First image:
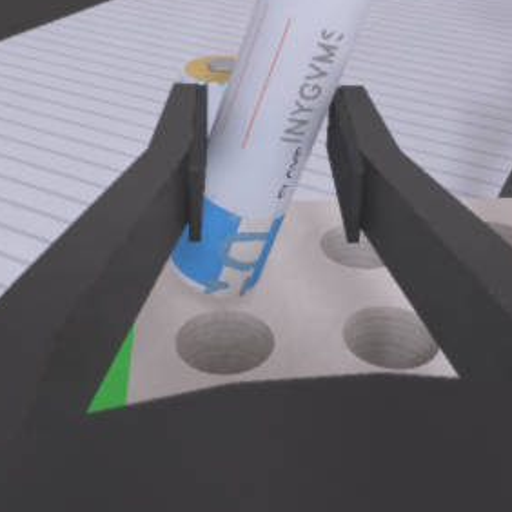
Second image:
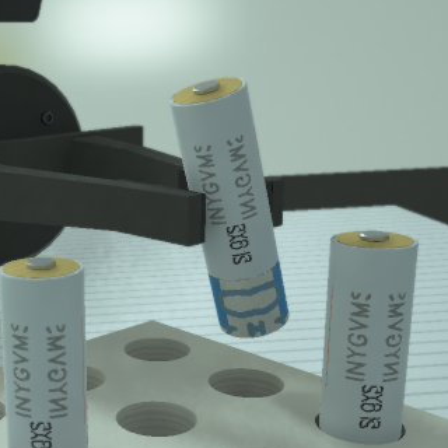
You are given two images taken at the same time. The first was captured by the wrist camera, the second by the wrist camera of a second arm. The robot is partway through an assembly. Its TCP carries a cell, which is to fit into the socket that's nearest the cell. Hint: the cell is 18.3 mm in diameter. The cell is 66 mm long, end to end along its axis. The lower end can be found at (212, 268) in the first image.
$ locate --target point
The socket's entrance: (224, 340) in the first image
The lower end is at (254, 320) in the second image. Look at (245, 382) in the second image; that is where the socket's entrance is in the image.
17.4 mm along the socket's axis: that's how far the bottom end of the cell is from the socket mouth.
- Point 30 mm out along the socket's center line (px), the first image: (226, 211)
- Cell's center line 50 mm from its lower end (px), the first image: (300, 35)
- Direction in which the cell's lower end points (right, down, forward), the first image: [-0.33, 0.87, 0.36]
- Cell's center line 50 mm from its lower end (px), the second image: (219, 148)
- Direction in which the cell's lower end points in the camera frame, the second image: [0.29, 0.86, 0.42]
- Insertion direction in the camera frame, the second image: [0.04, 0.96, 0.27]
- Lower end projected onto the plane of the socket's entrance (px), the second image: (251, 379)
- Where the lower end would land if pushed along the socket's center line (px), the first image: (211, 341)
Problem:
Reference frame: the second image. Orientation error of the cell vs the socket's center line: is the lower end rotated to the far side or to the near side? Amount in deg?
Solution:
Far side, 13.6°
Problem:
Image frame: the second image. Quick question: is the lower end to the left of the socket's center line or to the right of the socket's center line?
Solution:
Right
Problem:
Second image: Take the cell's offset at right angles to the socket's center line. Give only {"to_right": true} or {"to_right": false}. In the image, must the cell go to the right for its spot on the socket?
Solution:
{"to_right": false}
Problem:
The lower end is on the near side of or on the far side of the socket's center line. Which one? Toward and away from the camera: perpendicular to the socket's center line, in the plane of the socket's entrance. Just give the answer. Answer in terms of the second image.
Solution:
Far side
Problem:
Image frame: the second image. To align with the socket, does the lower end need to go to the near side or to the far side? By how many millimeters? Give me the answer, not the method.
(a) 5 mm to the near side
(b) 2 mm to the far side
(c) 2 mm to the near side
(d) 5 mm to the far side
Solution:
c
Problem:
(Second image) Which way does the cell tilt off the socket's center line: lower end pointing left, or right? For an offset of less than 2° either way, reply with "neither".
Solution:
Right
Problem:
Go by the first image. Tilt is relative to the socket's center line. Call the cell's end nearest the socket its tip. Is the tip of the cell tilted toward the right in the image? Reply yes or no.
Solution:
no
